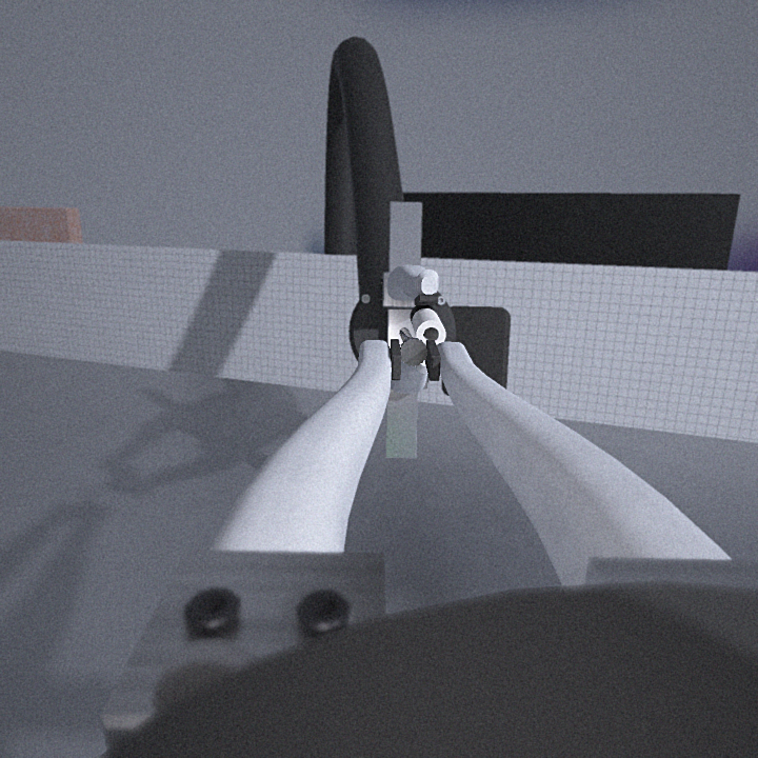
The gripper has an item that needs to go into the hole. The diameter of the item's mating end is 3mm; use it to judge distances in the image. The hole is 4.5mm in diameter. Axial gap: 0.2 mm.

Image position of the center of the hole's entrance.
(431,334)
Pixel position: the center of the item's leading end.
(404,332)
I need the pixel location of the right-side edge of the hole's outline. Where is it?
(438,334)
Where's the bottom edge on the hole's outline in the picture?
(430,342)
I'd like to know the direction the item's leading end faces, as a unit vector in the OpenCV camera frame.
[-0.05, -0.28, 0.96]
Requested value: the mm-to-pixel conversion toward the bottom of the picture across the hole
3.3
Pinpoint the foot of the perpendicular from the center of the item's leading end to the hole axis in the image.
(431,335)
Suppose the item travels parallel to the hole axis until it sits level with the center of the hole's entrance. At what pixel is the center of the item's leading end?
(404,331)
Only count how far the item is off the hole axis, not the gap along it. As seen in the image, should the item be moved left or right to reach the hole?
Right
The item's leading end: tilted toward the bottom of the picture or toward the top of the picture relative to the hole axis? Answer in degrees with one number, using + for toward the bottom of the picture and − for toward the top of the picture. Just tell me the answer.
2
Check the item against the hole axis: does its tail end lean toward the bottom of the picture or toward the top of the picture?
Up
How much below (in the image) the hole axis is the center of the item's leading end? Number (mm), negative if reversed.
-1
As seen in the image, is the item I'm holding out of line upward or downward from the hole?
upward
